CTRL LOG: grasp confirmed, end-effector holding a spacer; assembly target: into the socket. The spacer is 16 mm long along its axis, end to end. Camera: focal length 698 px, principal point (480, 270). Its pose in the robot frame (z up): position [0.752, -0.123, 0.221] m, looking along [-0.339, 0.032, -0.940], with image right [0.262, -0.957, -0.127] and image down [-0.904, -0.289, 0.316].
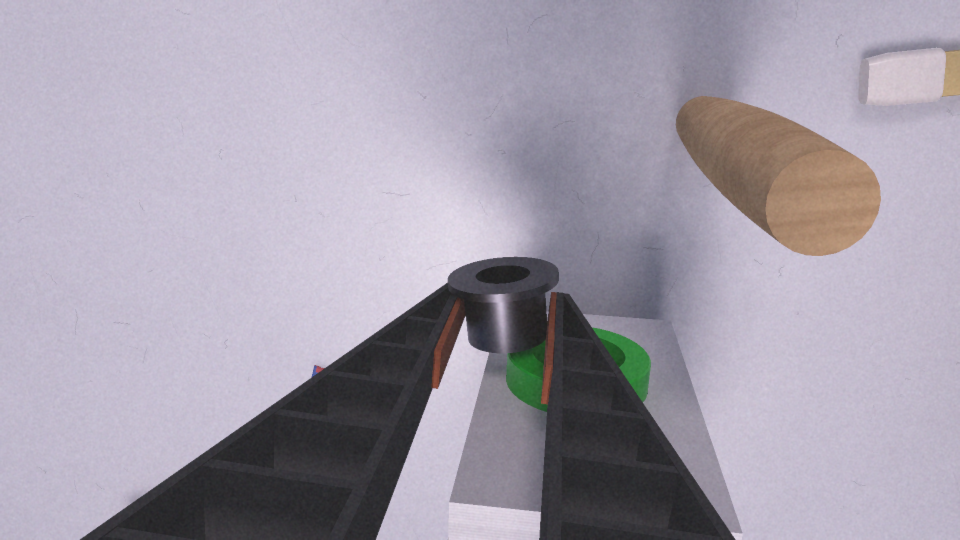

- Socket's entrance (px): (578, 352)
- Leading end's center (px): (507, 335)
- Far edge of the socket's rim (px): (577, 334)
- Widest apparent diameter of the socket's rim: 93 px
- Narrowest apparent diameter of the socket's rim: 39 px
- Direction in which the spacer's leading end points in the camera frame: [0.09, 0.94, 0.32]
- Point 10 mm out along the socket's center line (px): (581, 315)
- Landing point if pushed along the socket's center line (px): (507, 345)

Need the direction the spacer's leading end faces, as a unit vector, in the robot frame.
[-0.94, -0.35, -0.01]

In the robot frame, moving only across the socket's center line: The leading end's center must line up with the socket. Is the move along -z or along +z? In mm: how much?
+z, 1 mm

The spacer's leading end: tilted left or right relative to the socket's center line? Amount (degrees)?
Right, 6.8 deg

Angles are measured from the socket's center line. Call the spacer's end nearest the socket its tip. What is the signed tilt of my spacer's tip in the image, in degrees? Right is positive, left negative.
6.8°

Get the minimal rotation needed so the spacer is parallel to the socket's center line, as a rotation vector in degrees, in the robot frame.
[0, 1, -7]

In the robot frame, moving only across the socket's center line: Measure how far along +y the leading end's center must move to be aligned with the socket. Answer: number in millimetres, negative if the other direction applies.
-17

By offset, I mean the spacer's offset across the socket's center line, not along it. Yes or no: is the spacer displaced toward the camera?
No

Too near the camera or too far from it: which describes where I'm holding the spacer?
Too far from it.
